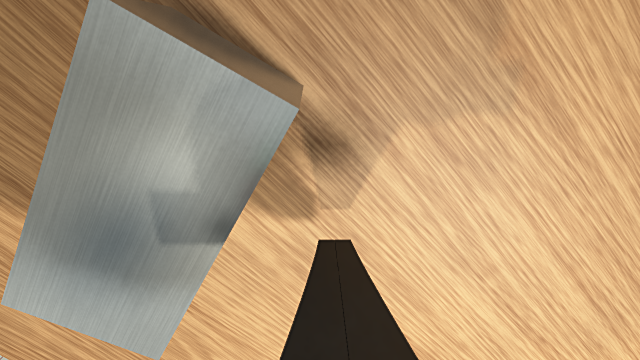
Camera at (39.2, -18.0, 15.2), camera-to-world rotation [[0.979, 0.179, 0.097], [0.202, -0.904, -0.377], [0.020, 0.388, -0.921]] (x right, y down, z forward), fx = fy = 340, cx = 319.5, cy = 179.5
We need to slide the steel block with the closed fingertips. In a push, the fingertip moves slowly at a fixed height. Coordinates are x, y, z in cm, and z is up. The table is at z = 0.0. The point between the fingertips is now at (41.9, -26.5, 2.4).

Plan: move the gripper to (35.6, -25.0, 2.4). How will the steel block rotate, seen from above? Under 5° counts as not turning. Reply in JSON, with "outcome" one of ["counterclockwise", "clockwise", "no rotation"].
{"outcome": "no rotation"}

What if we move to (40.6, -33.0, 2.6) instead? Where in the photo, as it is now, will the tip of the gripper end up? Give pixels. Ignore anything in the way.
(283, 355)

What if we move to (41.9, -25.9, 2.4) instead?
(336, 239)

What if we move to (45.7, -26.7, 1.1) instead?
(407, 251)
